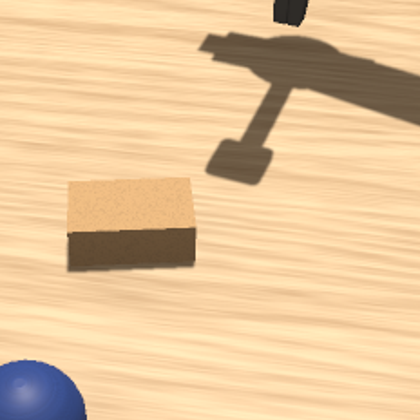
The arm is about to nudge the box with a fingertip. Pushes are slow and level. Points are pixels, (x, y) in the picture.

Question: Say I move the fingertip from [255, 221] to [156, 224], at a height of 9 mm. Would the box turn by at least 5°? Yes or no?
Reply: No
